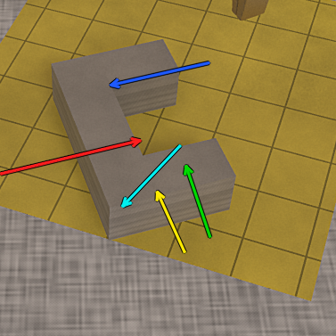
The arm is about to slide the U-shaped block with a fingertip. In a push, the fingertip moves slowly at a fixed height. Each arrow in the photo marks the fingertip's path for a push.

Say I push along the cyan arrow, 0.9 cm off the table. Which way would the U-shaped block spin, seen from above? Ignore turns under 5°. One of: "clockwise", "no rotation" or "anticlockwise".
clockwise
